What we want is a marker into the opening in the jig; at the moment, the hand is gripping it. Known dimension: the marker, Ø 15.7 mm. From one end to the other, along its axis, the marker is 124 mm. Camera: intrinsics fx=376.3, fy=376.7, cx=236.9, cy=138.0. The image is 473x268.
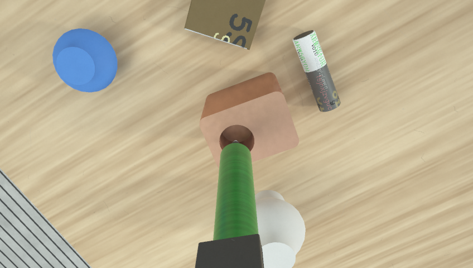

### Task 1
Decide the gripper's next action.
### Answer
It's lined up and straight, so guide it straight in.
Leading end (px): x=235, y=141
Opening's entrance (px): x=236, y=141
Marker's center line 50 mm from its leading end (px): x=235, y=185
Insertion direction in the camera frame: [0.00, -0.38, 0.93]
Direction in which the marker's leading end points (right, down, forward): [-0.01, -0.38, 0.93]
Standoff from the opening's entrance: 0.0012 m
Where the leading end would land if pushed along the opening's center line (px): x=235, y=140
